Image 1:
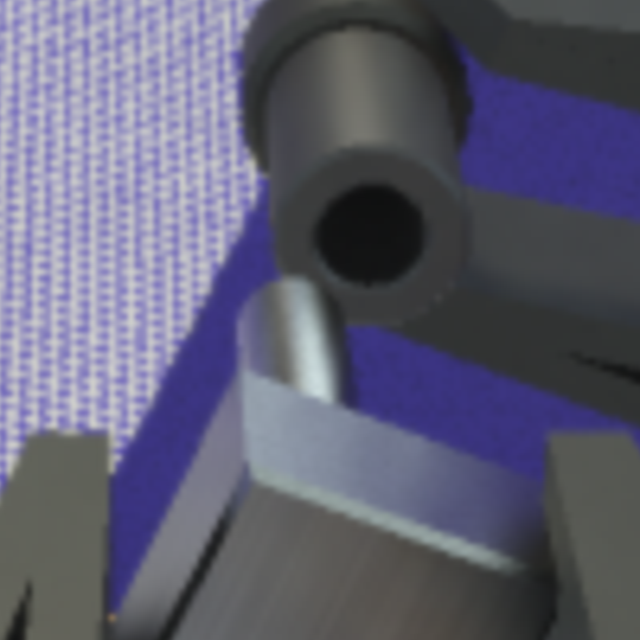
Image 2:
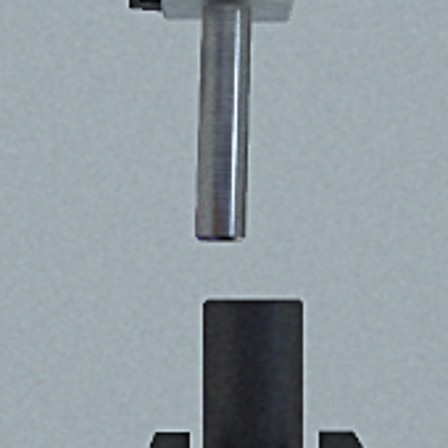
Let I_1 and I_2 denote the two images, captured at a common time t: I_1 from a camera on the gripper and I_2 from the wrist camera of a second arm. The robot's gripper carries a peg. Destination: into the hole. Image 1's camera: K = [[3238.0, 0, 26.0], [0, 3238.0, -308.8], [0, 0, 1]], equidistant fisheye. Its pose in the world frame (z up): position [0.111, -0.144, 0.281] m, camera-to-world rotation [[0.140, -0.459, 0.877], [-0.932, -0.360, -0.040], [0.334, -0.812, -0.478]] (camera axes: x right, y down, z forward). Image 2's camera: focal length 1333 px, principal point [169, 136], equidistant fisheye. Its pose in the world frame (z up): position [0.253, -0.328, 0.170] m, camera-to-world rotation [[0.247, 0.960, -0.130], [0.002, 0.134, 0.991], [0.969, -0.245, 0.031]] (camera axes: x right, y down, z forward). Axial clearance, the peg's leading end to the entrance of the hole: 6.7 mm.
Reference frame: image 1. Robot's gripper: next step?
Shift the peg 4.8 mm to the right and 1.6 mm toward the viewer. Then push it straight in.
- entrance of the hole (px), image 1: [372, 239]
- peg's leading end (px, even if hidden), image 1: [291, 323]
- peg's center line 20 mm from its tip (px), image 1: [314, 493]
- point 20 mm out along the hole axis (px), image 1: [391, 400]
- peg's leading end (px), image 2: [220, 241]
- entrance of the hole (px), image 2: [253, 299]
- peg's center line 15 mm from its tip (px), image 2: [223, 110]
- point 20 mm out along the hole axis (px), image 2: [253, 121]
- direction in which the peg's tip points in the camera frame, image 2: [-0.03, 0.99, -0.11]
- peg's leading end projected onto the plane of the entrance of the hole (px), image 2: [219, 300]
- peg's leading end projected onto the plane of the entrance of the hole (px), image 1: [288, 272]
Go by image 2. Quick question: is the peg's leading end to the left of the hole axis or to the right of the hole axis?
left
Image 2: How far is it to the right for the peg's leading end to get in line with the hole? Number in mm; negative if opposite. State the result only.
3.7
